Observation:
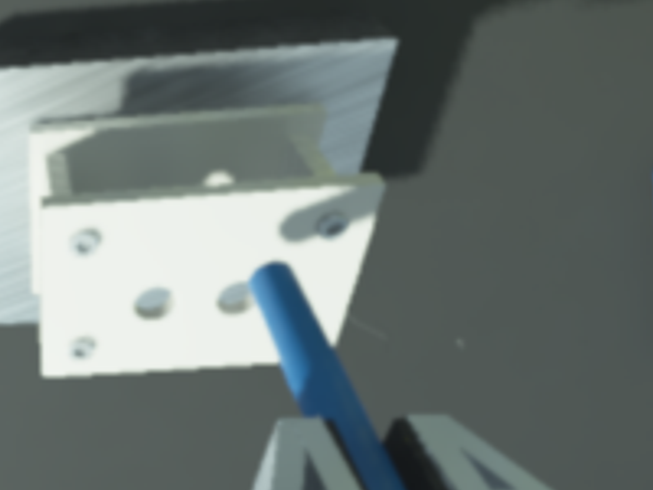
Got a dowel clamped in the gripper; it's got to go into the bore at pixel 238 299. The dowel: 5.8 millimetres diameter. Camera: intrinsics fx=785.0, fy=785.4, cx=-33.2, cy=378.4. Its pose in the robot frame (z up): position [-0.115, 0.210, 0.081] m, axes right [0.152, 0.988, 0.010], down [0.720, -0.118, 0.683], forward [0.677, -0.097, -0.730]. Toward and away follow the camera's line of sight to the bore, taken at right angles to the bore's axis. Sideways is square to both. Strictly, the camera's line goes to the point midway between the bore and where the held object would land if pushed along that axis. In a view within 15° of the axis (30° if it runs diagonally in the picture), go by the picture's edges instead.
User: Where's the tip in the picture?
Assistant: [271, 278]

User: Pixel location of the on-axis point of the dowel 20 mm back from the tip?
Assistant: [322, 389]

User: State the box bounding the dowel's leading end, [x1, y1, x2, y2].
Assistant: [248, 259, 294, 296]

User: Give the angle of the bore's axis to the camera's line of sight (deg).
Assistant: 42

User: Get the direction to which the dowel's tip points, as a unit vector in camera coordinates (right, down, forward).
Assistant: [0.00, -0.69, 0.72]

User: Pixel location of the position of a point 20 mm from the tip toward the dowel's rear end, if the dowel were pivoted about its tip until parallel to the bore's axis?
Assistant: [325, 387]

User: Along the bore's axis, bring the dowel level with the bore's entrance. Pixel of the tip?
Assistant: [253, 243]

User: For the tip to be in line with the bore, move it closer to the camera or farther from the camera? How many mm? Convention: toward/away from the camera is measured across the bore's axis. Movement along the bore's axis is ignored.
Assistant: 8 mm farther

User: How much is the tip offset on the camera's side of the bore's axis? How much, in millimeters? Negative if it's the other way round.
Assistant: 8

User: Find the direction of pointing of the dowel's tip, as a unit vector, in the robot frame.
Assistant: [-0.01, 0.01, -1.00]

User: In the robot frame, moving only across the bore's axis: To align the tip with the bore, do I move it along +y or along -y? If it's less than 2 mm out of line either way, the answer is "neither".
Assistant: neither

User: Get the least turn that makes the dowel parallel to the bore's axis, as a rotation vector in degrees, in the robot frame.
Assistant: [-1, -1, 0]

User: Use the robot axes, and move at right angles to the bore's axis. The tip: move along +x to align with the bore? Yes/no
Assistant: yes

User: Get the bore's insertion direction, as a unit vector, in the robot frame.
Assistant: [0.00, 0.00, -1.00]
